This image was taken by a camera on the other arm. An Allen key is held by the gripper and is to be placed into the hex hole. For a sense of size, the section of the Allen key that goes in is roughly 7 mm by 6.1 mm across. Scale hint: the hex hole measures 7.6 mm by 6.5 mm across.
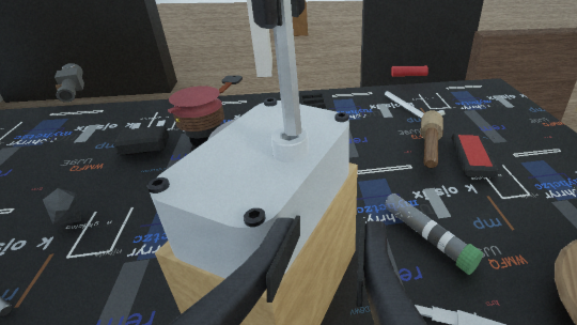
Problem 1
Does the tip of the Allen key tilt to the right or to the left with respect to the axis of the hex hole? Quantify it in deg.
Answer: 0.5° right
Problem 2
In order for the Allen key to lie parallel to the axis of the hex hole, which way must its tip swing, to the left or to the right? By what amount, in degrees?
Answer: 0.5° left
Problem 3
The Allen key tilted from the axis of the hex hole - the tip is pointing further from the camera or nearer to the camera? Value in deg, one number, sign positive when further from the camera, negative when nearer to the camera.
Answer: -6.7
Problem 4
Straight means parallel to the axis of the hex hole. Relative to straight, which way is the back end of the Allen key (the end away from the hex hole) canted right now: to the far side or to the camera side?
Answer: Far side
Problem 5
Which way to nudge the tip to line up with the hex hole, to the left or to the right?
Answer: Left
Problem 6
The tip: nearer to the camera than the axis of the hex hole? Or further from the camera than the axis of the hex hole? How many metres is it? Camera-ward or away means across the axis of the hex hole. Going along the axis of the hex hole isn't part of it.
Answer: 0.0012 m nearer
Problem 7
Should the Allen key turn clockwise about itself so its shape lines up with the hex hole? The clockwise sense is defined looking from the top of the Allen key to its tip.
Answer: Yes
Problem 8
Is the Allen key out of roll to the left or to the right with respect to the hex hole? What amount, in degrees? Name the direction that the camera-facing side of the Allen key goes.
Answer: 20.3° right
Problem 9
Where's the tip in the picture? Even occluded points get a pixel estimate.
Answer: (293, 133)
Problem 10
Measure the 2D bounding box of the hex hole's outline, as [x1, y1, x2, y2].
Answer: [281, 130, 297, 139]
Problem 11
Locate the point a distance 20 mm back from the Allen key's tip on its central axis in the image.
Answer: (288, 85)
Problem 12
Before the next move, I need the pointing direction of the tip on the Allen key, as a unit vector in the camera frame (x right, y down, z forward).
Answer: [0.01, 0.91, 0.42]
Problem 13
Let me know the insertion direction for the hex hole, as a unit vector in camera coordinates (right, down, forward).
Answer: [-0.03, 0.85, 0.52]
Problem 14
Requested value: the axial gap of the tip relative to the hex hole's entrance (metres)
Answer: 0.0015
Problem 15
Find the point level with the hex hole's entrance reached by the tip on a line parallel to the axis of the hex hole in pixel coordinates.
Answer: (293, 136)
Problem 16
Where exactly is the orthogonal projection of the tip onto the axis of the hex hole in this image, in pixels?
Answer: (289, 132)
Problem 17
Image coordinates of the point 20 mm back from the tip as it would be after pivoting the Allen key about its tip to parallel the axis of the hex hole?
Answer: (289, 87)
